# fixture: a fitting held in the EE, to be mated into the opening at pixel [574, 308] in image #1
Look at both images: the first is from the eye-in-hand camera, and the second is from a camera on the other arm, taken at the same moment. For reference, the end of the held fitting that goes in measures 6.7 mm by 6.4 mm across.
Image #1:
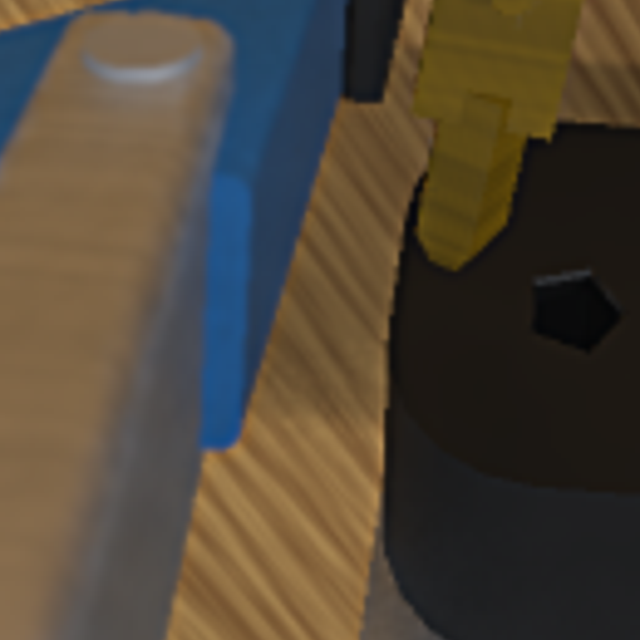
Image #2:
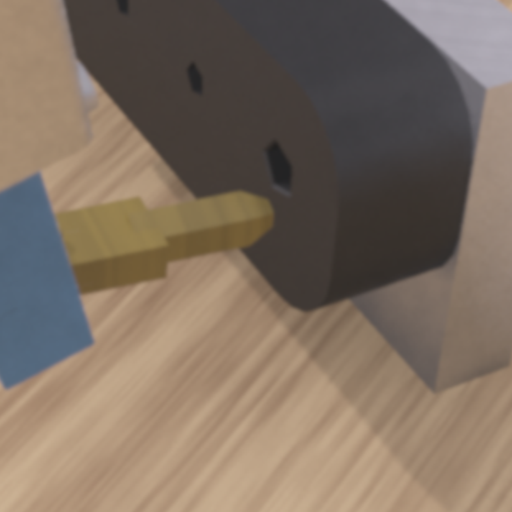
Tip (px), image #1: (450, 251)
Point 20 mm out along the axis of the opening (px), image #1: (593, 106)
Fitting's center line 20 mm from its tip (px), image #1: (495, 45)
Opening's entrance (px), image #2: (278, 168)
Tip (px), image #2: (268, 213)
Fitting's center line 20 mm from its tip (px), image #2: (112, 244)
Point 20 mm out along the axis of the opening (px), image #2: (137, 210)
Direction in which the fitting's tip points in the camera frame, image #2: [0.94, -0.21, 0.27]
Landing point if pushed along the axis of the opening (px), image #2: (318, 197)
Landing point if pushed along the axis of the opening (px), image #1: (446, 321)

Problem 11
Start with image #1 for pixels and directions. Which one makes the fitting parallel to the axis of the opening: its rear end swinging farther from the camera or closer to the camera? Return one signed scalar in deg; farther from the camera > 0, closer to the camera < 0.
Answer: +1

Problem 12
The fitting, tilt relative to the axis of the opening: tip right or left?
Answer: Left

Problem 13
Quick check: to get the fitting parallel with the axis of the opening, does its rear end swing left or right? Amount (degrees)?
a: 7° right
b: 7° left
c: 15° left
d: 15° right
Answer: b

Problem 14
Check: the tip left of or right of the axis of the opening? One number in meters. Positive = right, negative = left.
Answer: -0.0097

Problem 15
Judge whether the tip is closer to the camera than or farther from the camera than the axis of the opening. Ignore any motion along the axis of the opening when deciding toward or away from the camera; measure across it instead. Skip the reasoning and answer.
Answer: Closer

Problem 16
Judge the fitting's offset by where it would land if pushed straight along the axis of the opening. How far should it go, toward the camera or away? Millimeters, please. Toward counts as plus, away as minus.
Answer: -2.1 mm

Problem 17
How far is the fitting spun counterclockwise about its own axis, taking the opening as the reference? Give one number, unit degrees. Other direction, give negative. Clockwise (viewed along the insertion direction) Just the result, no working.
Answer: 0

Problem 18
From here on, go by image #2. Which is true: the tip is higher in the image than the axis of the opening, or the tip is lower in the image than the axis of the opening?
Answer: Lower

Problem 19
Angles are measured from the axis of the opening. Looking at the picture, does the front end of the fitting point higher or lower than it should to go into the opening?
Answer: lower
